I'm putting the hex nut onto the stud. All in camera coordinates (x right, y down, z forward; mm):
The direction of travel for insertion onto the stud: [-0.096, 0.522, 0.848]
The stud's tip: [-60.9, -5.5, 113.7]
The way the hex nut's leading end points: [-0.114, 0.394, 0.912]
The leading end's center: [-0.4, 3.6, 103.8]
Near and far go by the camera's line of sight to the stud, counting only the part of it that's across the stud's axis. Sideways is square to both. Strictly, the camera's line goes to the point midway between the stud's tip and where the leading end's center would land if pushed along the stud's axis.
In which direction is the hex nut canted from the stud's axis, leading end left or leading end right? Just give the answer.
right
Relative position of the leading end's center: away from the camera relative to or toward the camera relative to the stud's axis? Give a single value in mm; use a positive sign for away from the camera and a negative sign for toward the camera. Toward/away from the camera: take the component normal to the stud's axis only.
-33.1
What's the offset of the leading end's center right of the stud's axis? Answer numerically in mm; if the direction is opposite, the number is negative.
51.5
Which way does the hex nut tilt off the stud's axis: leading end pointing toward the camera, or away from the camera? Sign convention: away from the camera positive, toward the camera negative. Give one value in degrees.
8
